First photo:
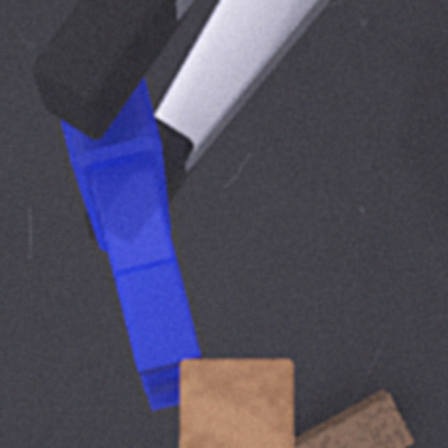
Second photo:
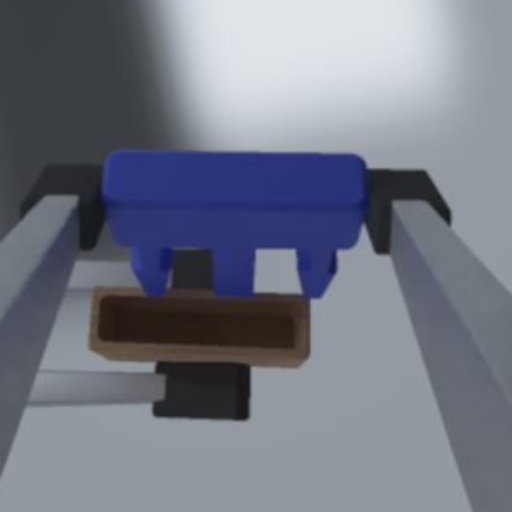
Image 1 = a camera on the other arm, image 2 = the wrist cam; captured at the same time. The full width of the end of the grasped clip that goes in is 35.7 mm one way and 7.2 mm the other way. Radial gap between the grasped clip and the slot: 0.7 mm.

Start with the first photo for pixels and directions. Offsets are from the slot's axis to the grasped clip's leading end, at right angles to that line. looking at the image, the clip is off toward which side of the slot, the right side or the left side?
the left side
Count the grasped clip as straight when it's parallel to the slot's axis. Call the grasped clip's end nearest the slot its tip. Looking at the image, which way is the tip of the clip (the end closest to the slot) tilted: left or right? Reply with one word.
right
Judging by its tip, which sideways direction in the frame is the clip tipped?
Right
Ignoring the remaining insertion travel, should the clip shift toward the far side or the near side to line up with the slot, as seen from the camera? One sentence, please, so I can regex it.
It should shift toward the near side.
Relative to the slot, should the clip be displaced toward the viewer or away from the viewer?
Toward the viewer
